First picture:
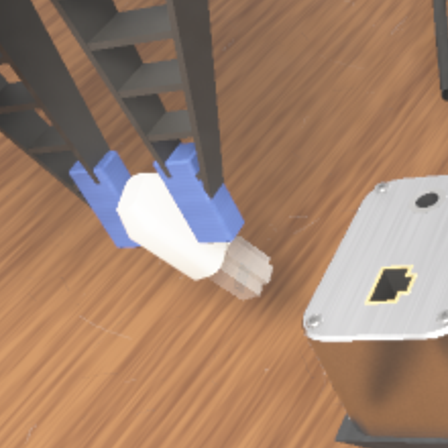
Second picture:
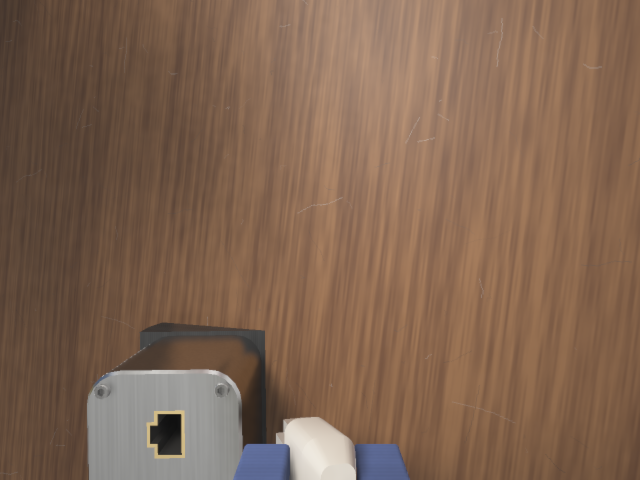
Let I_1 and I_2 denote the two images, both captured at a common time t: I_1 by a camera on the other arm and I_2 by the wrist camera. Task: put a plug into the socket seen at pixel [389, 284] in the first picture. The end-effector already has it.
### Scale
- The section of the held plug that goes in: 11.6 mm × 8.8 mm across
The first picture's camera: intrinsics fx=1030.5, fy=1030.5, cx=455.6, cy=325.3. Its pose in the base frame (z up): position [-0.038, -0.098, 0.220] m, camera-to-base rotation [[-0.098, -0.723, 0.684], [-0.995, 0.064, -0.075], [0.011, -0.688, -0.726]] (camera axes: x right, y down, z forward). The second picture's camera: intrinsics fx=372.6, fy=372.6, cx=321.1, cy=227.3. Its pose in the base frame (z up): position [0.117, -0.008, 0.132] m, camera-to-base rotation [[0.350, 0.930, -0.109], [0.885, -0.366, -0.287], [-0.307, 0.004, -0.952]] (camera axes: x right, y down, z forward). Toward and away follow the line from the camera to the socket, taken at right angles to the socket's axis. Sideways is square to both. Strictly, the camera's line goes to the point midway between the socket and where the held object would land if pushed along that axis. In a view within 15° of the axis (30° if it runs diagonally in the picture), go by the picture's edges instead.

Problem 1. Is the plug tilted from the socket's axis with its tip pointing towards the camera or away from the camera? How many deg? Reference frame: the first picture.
Away, 3°

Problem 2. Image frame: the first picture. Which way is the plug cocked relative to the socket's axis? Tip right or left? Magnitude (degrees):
Right, 22°

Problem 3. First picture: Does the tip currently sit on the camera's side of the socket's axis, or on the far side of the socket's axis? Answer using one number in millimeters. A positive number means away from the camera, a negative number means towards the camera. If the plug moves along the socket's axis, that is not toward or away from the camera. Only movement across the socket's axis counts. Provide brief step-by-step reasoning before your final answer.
The first picture: tip at (256,279), socket at (389,284)
The second picture: tip at (294,440), socket at (169,434)
Let g be the gap along the axis, d the offset away from the first picture's camera, and s the offset to the right in the first picture
s ≈ -29.4 mm
In the first picture it looks 15.0 mm out along the axis: 0.81 g + 0.59 d + 0.04 s = 15.0
In the second picture it looks 29.8 mm across the axis (right is positive): 0.96 d - 0.27 s = 29.8
Solving: g = 3.4 mm, d = 22.8 mm
Answer: +22.8
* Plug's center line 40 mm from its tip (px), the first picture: (135,195)
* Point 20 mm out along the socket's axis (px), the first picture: (361,221)
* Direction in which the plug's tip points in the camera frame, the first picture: [0.58, 0.46, 0.67]
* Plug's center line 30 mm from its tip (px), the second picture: (322,475)
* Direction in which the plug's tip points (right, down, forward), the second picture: [-0.26, 0.28, 0.92]
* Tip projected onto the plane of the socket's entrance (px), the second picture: (295,433)
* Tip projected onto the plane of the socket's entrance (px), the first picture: (262,289)

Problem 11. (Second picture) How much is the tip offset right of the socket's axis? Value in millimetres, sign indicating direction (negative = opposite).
+34.1

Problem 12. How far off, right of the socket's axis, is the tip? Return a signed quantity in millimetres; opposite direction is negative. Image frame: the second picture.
+34.1
